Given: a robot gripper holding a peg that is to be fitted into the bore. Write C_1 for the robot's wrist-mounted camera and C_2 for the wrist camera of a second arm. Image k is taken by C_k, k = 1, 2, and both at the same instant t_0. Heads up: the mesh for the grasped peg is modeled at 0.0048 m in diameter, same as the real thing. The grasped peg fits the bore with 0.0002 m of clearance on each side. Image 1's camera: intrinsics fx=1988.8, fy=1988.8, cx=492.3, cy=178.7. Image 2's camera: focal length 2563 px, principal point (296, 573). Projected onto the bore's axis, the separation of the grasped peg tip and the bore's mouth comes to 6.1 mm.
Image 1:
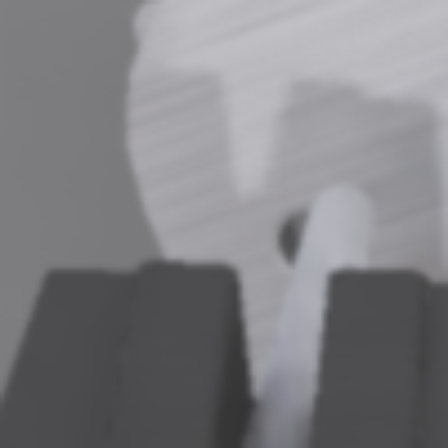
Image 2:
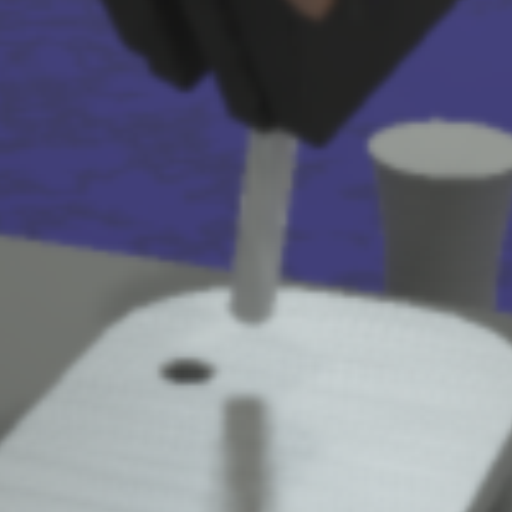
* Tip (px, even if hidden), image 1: (343, 213)
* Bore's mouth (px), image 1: (308, 244)
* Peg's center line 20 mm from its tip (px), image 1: (317, 318)
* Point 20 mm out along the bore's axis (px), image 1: (236, 336)
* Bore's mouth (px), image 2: (187, 371)
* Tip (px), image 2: (250, 316)
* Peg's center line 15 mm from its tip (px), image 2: (266, 188)
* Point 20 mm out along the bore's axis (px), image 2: (188, 192)
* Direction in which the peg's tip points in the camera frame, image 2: [-0.12, 0.79, 0.60]
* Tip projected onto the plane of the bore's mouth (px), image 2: (249, 369)
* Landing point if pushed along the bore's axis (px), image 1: (362, 189)
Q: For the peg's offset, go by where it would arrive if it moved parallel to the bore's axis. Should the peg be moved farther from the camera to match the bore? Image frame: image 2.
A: No
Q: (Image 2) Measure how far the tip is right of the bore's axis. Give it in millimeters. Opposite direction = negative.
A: 7
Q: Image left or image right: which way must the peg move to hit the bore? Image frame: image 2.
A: Image left
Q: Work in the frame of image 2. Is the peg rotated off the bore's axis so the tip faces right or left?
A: Left
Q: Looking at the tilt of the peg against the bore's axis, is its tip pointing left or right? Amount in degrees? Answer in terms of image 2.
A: 5° left
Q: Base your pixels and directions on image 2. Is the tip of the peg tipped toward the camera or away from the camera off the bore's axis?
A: Away
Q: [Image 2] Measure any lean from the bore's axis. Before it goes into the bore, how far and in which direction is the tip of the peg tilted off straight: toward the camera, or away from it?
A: 7° away from the camera
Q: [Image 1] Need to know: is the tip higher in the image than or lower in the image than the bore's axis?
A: Higher
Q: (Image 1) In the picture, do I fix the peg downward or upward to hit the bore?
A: Fix it downward in the picture.
